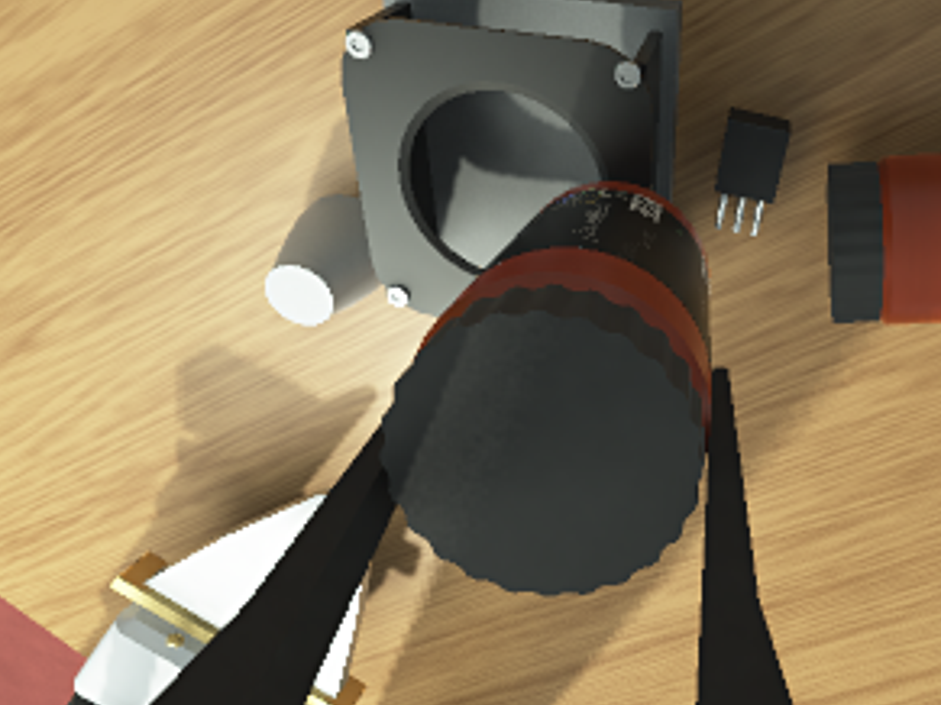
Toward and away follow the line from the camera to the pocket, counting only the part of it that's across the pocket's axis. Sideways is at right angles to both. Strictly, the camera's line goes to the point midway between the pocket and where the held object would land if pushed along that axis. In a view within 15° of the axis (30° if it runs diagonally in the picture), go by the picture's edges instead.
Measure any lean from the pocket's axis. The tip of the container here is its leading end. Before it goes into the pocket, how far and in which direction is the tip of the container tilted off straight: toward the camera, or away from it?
12° away from the camera
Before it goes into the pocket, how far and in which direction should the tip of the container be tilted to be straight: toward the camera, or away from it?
12° toward the camera
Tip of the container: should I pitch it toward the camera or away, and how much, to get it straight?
Toward, 12°
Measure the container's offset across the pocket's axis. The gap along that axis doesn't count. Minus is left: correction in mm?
-29.7 mm
